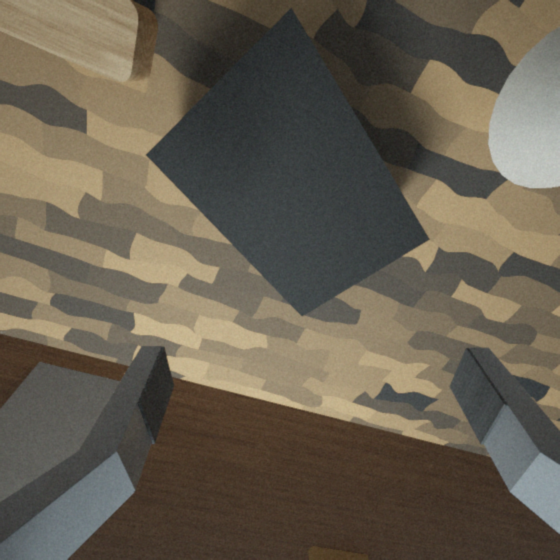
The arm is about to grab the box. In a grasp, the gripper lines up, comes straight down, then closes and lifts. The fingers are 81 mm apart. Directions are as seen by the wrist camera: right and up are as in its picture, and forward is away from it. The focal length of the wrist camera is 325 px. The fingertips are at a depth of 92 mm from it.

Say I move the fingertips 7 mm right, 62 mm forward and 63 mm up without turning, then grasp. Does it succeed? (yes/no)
no

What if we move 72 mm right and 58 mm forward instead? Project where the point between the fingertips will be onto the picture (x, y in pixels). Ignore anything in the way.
[456, 333]

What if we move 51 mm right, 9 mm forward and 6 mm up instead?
[474, 339]

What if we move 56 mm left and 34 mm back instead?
[16, 419]
